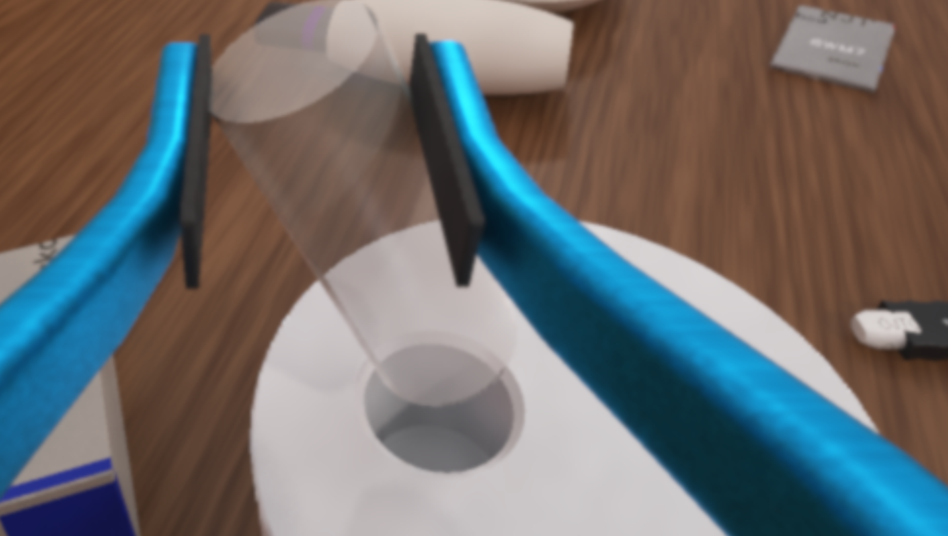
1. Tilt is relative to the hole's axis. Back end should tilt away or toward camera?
away

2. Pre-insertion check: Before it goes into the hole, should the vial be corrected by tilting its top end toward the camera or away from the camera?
Its top end should be tilted 5.6° away from the camera.

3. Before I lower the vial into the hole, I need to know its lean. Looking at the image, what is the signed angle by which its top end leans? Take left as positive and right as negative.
20.1°

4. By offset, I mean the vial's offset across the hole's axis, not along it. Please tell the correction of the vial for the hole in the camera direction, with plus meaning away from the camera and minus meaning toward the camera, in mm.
+2.1 mm
